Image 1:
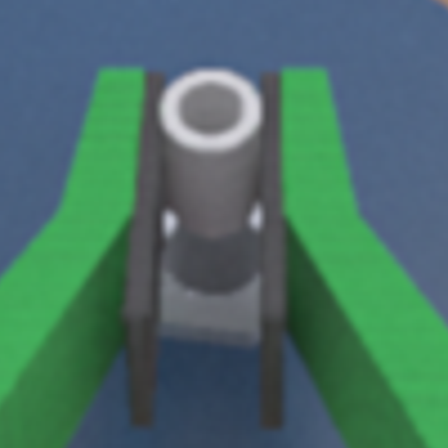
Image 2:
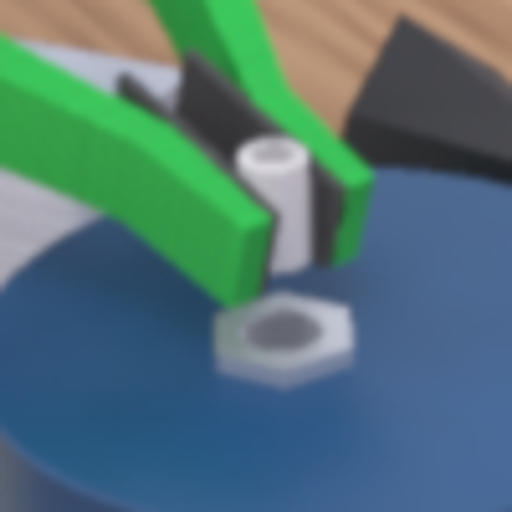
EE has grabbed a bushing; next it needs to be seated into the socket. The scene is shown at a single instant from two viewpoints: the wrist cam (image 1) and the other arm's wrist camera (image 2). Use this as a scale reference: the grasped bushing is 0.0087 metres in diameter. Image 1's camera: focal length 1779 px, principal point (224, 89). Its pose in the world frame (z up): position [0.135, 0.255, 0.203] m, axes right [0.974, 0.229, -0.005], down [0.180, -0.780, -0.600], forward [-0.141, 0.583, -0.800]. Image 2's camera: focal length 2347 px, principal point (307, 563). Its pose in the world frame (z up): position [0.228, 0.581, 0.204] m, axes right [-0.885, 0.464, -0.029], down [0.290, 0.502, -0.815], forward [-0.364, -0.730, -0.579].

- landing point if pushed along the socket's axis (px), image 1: (214, 256)
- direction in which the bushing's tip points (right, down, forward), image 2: [0.03, 0.82, 0.58]
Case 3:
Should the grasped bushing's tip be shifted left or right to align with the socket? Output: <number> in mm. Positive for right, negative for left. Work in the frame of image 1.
0
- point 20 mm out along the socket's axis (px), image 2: (277, 189)
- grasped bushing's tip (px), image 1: (213, 197)
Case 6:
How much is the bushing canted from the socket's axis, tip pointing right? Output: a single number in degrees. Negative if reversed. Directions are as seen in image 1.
0
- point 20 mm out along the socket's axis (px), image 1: (212, 132)
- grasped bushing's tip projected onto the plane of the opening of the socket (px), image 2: (279, 328)
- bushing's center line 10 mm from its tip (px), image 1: (211, 135)
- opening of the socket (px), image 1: (214, 250)
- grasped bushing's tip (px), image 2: (276, 256)
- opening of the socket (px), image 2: (282, 330)
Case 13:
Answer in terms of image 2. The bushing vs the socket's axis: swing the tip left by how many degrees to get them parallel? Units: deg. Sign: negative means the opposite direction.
0
